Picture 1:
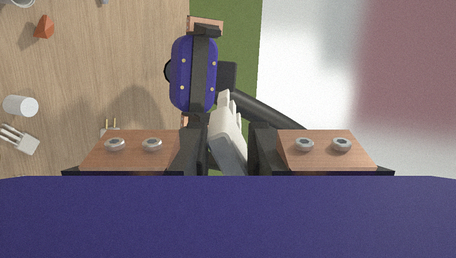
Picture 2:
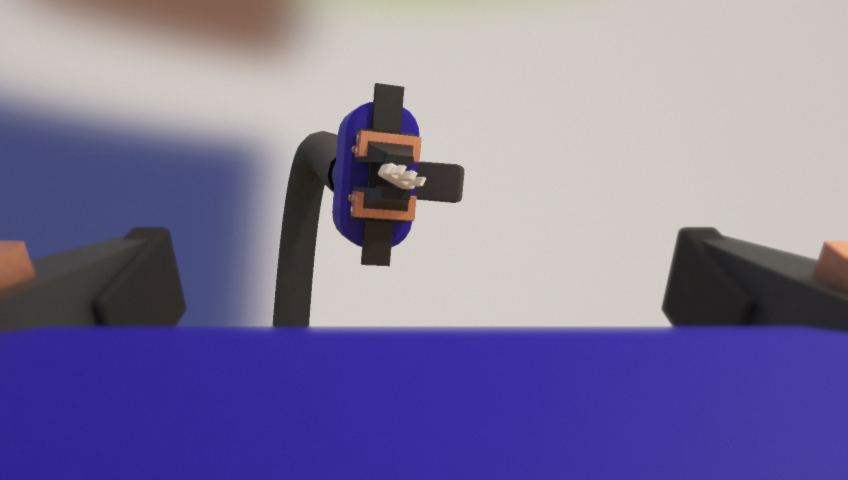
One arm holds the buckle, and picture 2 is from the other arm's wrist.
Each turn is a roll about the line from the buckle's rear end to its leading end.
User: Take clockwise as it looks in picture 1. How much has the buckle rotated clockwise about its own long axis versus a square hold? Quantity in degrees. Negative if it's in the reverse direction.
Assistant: -24

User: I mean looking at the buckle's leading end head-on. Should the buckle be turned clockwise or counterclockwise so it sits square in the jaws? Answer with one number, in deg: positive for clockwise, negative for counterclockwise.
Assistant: -24

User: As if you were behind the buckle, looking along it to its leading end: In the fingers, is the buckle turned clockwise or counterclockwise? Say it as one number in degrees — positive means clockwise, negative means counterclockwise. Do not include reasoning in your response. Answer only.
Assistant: -24
